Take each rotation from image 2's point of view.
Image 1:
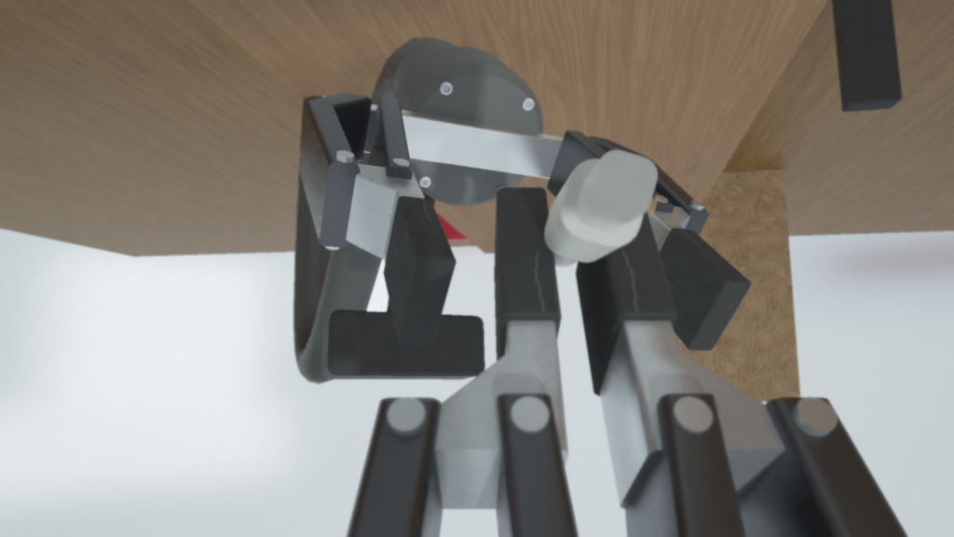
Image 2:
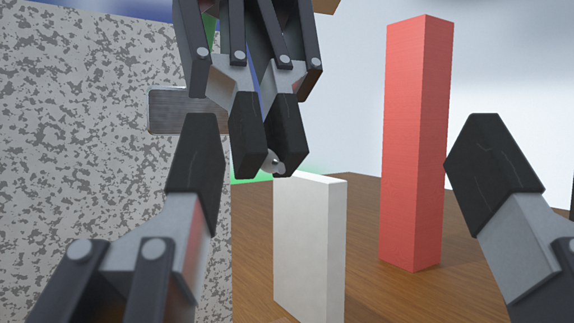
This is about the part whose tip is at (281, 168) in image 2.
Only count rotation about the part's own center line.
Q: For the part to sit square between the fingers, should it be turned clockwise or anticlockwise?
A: Clockwise
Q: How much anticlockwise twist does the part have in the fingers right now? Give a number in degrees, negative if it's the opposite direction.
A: 17
